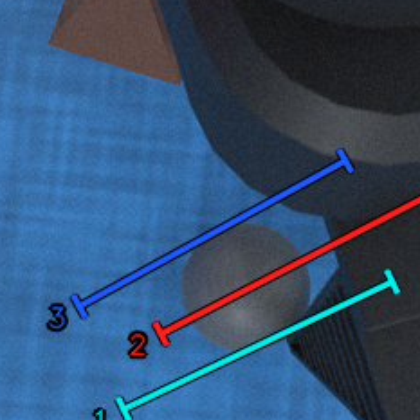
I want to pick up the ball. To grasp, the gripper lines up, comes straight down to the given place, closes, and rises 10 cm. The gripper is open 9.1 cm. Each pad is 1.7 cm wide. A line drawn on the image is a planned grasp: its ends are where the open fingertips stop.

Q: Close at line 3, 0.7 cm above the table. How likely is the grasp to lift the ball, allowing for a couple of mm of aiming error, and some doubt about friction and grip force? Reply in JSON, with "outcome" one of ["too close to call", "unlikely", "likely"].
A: {"outcome": "unlikely"}
